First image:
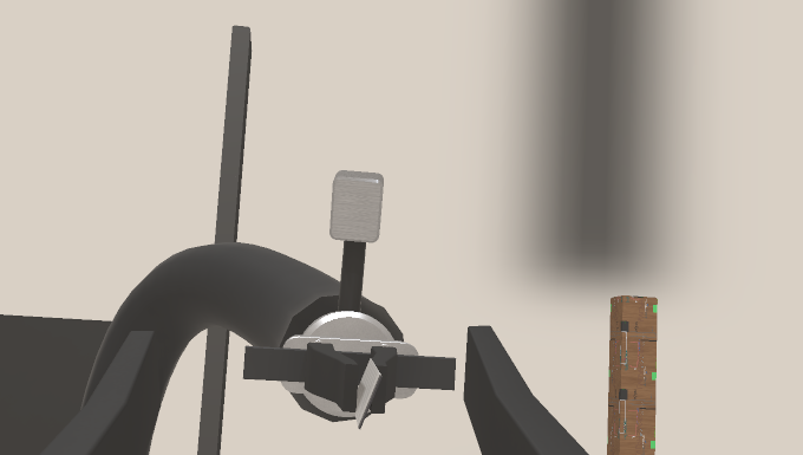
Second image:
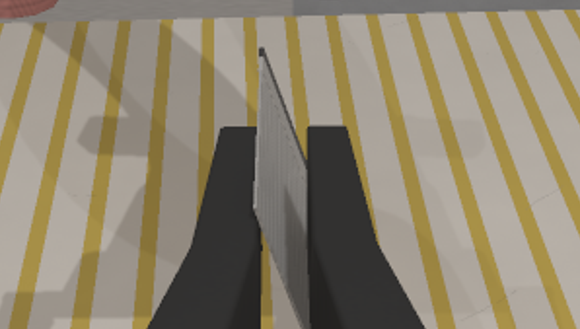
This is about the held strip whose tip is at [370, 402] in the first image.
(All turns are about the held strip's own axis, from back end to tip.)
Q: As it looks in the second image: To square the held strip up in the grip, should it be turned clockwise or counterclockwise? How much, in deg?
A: Clockwise, 19°
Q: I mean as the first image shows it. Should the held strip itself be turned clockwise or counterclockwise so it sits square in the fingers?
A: Counterclockwise
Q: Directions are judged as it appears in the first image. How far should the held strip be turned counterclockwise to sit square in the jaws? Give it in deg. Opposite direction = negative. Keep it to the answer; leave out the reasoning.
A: 19
